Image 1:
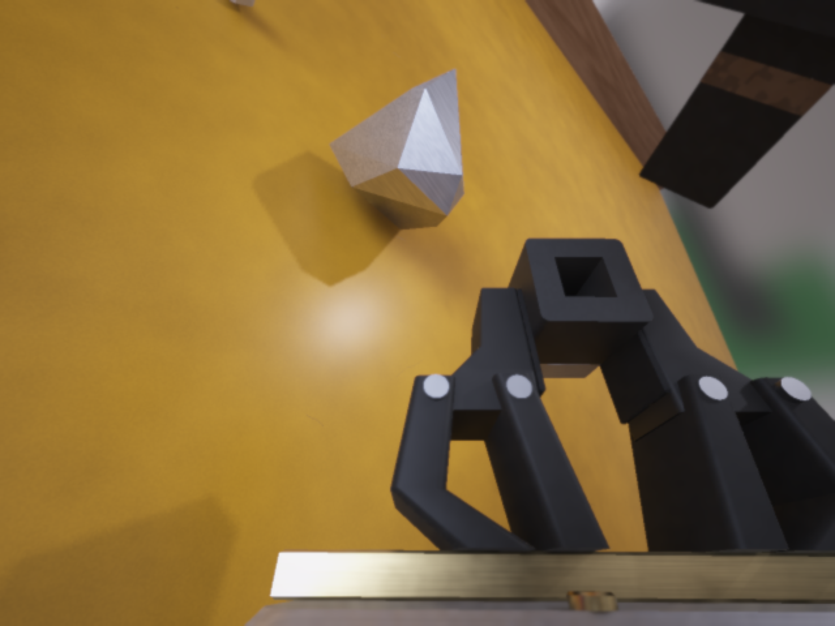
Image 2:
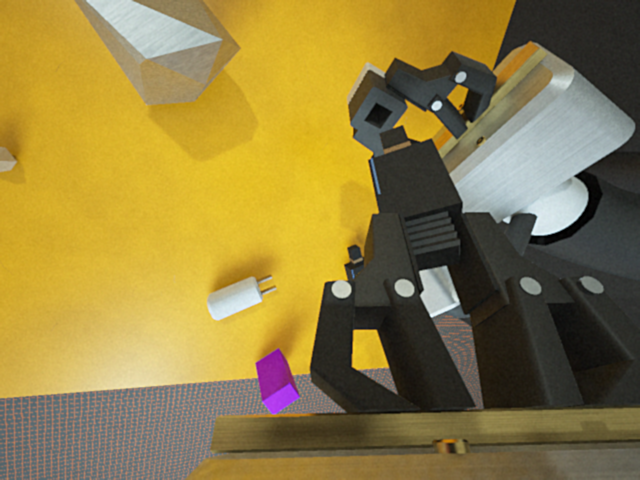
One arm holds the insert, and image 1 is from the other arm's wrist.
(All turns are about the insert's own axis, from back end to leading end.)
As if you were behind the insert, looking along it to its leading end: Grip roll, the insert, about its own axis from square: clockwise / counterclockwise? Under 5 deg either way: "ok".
counterclockwise
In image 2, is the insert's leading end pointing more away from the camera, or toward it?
away
